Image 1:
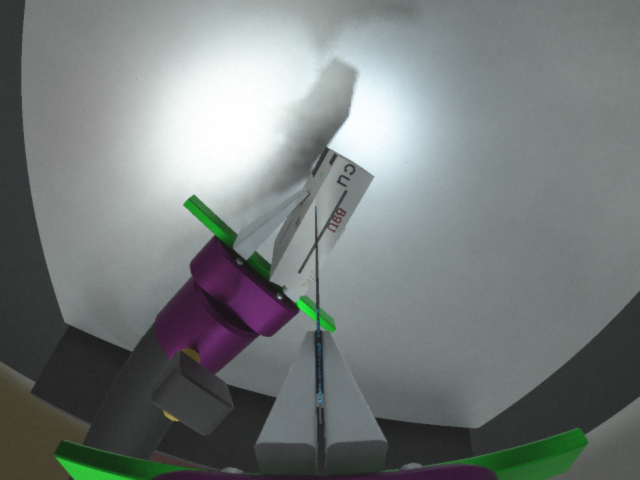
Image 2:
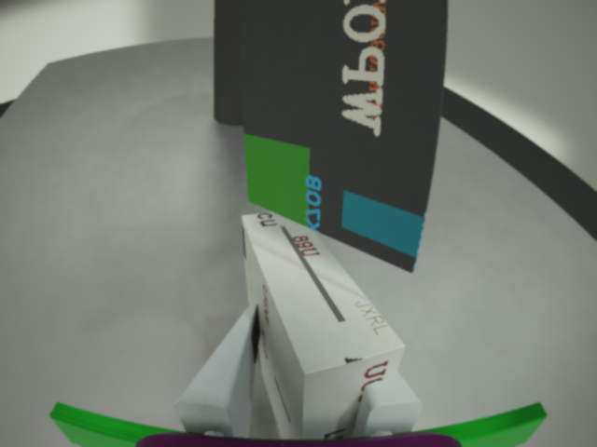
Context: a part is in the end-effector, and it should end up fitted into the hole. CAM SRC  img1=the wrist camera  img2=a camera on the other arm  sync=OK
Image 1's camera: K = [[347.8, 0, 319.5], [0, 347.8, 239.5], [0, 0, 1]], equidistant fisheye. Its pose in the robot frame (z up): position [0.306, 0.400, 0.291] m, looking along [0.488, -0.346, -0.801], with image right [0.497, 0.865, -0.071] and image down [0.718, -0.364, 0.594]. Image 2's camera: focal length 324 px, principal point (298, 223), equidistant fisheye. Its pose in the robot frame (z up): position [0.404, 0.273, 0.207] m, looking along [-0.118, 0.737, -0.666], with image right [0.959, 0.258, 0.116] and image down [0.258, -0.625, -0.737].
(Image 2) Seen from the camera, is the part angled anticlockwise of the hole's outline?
Yes
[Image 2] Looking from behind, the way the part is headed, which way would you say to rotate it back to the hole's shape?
Clockwise.
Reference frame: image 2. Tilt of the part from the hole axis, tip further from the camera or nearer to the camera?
further
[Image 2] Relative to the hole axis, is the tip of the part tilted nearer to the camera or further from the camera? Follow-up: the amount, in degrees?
further, 4°
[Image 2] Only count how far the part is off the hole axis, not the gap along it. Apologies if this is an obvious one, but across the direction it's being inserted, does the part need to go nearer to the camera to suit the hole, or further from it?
further
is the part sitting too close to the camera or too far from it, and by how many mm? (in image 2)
too close to the camera, 8 mm
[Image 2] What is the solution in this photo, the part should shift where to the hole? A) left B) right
A
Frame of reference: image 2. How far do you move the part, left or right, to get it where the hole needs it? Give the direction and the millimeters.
3 mm left
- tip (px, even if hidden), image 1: (316, 255)
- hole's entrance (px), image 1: (321, 233)
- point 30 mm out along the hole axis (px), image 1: (327, 253)
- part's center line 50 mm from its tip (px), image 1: (317, 308)
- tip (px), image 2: (317, 231)
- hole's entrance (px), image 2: (305, 262)
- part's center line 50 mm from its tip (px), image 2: (321, 22)
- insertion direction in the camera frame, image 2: [-0.01, 0.91, 0.41]
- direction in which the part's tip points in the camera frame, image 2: [0.00, 0.88, 0.48]
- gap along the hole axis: 14 mm
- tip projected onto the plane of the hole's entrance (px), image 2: (315, 277)
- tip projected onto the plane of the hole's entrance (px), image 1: (315, 246)
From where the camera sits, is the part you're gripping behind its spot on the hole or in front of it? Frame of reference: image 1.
Behind
